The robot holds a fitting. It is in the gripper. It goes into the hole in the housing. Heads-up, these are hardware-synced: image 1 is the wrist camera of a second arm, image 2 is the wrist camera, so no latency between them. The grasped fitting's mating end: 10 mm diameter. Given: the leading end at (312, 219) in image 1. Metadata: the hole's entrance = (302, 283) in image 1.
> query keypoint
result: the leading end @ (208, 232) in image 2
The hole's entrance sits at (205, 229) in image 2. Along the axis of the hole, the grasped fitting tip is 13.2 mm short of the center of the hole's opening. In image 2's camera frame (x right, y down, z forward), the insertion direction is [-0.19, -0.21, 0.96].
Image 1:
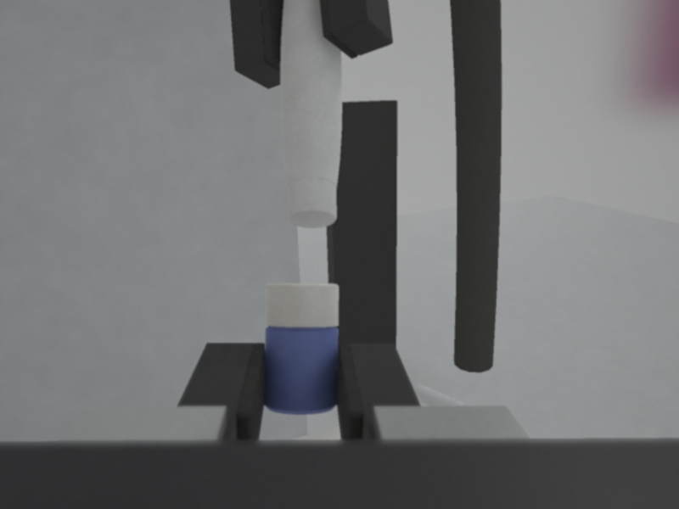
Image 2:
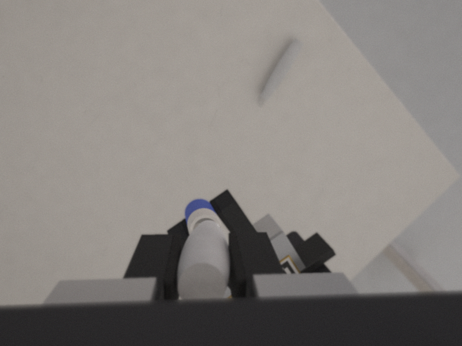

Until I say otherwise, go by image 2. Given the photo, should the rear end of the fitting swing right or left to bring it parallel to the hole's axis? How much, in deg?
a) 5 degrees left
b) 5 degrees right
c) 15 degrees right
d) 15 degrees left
b
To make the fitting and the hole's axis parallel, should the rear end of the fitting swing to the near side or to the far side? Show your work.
If it were straight, the fitting would be seen about 23° from end-on
It's seen about 10° from end-on
Its rear end leans 23 - 10 = 13° to the near side, so its leading end points to the far side
Answer: Far side
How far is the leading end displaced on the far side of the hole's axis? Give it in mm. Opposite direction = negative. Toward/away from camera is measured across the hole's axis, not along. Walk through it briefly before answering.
Image 2: leading end at (208, 232), hole at (205, 229)
Image 1: leading end at (312, 219), hole at (302, 283)
Let g be the gap along the axis, d the offset away from image 2's camera, and s the offset to the right in image 2
s ≈ 0.8 mm
In image 2 it looks 1.5 mm out along the axis: 0.38 g + 0.93 d - 0.01 s = 1.5
In image 1 it looks 13.2 mm out along the axis: 1.0 g + 0.02 d = 13.2
Solving: g = 13.3 mm, d = -3.8 mm
Answer: -3.8
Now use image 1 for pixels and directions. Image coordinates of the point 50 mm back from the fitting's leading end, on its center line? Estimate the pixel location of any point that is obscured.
(311, 21)
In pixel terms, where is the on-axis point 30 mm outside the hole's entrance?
(305, 134)
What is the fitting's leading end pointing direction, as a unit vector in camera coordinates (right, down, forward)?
[0.02, 0.95, -0.32]
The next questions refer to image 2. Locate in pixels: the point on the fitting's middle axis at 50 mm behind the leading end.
(204, 265)
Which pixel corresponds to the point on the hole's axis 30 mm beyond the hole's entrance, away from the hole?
(216, 259)
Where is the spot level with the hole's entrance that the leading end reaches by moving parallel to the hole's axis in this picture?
(204, 221)
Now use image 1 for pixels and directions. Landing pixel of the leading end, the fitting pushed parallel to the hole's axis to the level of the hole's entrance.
(311, 284)
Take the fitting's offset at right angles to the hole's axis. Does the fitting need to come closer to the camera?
Yes.
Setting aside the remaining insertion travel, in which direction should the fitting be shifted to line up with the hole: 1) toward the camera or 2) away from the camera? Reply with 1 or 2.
1
